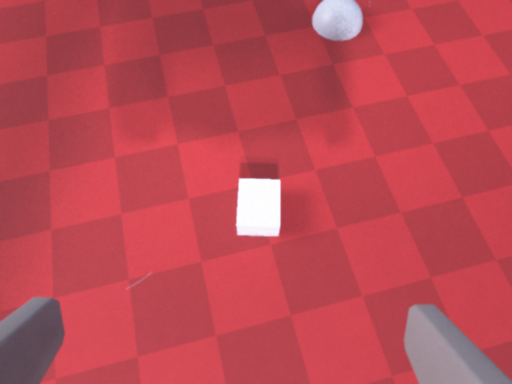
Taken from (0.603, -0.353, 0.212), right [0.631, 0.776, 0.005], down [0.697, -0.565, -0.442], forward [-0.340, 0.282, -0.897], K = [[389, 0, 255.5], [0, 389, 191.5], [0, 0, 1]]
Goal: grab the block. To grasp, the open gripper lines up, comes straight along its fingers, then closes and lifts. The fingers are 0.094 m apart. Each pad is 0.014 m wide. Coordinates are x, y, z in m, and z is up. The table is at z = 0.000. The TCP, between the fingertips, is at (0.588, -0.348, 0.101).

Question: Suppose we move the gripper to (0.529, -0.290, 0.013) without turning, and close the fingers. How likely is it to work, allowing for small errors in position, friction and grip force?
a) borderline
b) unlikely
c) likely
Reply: c

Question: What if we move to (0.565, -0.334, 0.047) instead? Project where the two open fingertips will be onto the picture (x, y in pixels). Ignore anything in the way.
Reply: (123, 273) and (342, 278)

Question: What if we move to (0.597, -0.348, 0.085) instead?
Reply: (98, 350) and (410, 356)

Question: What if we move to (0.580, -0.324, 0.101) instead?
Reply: (123, 243) and (439, 249)

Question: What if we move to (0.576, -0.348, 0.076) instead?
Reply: (79, 302) and (355, 307)
